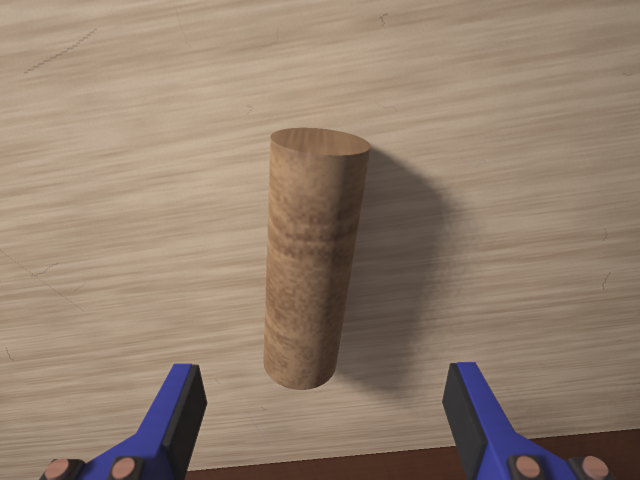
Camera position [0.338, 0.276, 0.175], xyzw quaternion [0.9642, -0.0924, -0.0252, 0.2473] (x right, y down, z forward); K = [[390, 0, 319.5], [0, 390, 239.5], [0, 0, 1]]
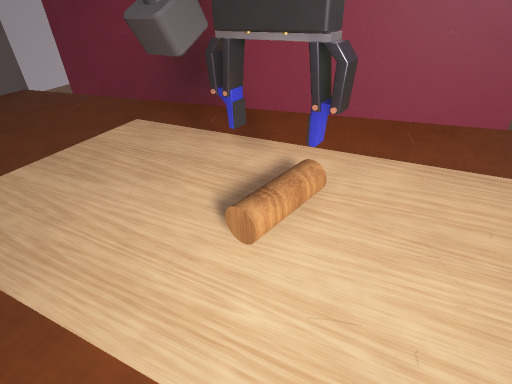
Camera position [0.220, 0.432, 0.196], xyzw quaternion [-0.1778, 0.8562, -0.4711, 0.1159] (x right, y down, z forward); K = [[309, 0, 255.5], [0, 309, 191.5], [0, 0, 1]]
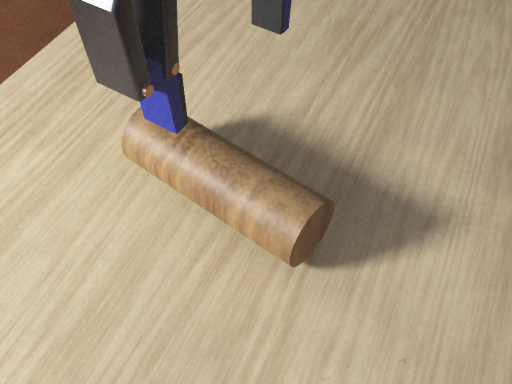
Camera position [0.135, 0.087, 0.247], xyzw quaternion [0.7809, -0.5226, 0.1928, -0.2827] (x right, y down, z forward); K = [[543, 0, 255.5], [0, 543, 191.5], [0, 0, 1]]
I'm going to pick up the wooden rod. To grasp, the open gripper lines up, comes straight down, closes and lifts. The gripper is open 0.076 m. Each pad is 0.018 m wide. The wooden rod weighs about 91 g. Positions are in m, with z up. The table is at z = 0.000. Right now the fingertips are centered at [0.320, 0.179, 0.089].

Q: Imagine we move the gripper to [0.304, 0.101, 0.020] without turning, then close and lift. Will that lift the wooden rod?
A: No

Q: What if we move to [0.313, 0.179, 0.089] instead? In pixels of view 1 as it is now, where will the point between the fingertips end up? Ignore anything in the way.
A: [301, 386]

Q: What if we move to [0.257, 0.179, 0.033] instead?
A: [187, 301]

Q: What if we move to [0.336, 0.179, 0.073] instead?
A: [367, 337]

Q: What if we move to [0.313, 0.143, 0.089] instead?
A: [321, 453]
